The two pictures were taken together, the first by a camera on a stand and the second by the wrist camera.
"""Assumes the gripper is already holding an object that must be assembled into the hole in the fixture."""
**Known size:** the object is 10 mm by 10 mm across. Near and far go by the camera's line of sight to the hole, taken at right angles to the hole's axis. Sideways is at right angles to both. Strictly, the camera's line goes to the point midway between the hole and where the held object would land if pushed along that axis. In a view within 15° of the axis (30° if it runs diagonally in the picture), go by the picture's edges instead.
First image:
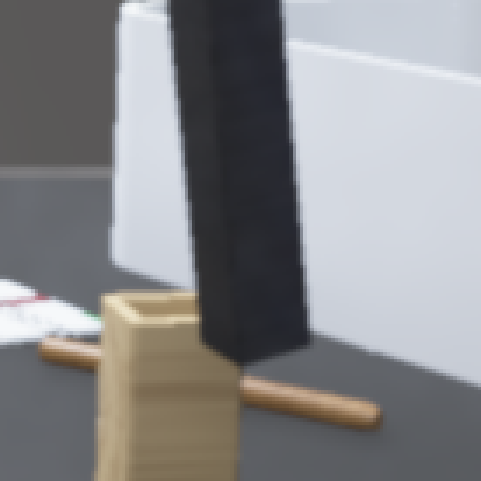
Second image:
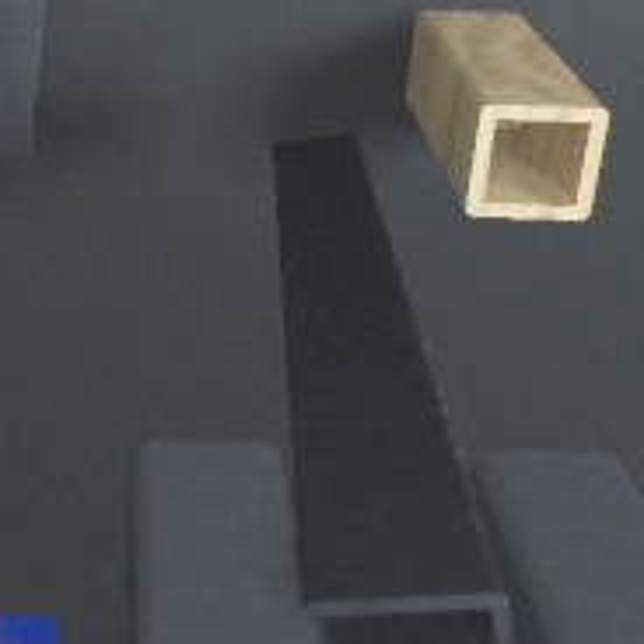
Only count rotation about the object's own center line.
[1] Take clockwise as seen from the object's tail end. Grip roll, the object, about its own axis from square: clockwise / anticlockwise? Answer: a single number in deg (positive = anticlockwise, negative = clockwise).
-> 11
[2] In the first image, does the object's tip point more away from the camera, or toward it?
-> Away
